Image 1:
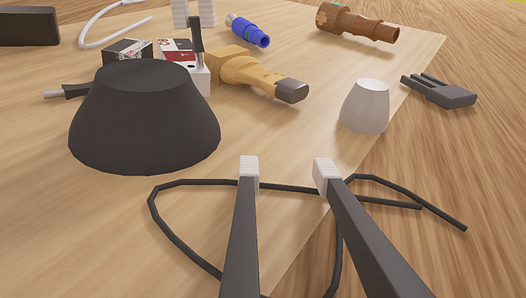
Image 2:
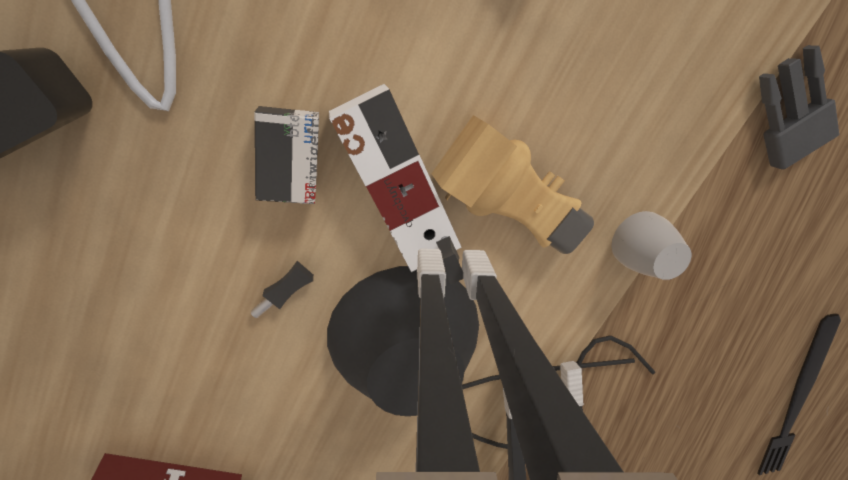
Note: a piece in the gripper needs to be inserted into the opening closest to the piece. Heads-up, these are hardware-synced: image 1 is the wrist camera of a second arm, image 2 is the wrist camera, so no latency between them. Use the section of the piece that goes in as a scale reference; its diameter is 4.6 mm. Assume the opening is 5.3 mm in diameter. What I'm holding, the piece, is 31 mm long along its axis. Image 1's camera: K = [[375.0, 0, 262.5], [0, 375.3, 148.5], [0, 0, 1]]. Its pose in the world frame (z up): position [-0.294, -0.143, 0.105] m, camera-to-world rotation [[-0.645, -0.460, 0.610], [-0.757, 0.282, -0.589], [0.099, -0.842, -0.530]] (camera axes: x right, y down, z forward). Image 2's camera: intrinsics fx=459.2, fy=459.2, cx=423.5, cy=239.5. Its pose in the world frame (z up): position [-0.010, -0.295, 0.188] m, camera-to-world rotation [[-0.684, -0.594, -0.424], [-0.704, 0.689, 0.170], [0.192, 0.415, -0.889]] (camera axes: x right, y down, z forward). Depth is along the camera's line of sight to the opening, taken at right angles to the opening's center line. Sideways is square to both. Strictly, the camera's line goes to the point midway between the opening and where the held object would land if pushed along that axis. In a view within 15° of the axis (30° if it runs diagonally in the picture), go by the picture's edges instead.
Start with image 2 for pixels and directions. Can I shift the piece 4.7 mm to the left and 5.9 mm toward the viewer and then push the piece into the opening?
No. Swing the piece's tail end 5° to the right and 9° away from the viewer, pivoting on its tip. Then make that move, and slide it straight in.
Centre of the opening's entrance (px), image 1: (191, 66)
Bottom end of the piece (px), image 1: (200, 68)
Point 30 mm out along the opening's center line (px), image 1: (191, 18)
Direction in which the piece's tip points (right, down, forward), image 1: [0.05, 0.90, 0.43]
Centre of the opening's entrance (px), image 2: (429, 234)
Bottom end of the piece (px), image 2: (445, 240)
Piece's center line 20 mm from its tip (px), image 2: (449, 258)
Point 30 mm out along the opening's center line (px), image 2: (446, 268)
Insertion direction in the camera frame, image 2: [-0.19, -0.42, 0.89]
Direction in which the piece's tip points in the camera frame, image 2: [-0.04, -0.32, 0.95]
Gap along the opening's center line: 0.6 mm
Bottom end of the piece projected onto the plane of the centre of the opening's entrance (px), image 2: (445, 240)
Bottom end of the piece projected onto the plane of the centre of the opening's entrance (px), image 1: (200, 69)
